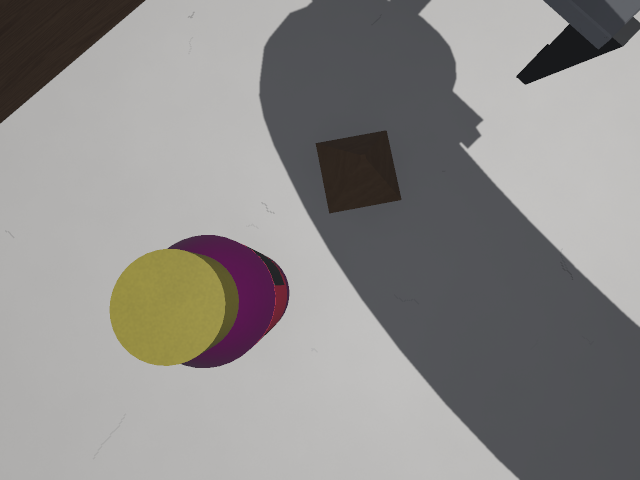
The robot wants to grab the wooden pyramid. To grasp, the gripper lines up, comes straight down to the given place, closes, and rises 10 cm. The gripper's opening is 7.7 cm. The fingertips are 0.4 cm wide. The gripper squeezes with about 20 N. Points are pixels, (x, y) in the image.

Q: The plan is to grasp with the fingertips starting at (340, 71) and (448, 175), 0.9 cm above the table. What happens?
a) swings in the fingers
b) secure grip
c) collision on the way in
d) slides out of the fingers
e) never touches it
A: e
